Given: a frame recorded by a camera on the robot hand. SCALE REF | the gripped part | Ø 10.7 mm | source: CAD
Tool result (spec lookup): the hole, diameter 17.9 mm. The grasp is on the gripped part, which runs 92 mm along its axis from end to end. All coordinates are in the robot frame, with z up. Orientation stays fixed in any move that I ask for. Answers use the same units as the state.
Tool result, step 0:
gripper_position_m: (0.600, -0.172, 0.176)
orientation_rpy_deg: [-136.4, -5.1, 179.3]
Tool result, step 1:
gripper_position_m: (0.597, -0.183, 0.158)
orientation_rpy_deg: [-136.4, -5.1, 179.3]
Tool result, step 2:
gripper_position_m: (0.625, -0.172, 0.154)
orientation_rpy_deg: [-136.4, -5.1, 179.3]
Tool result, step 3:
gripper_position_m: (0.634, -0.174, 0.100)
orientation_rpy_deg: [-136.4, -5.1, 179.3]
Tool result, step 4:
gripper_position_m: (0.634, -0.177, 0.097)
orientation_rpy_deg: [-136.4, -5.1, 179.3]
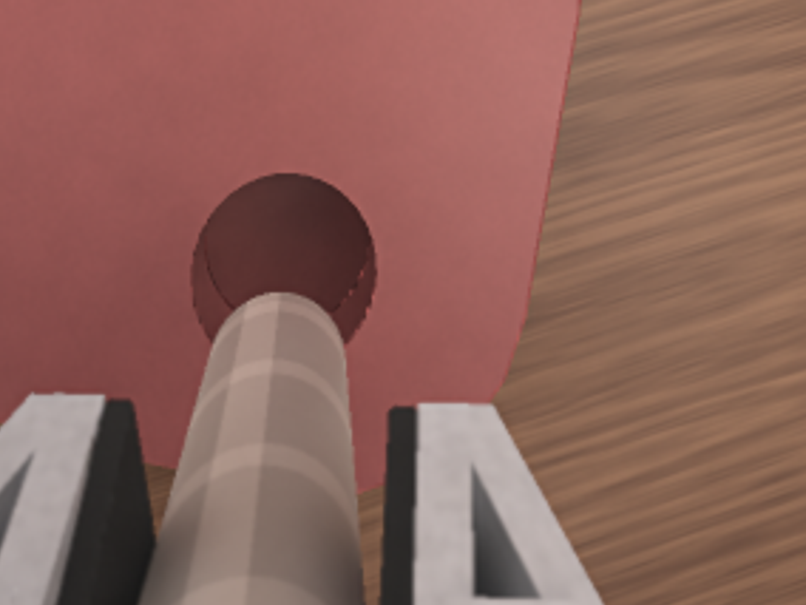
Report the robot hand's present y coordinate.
-0.177
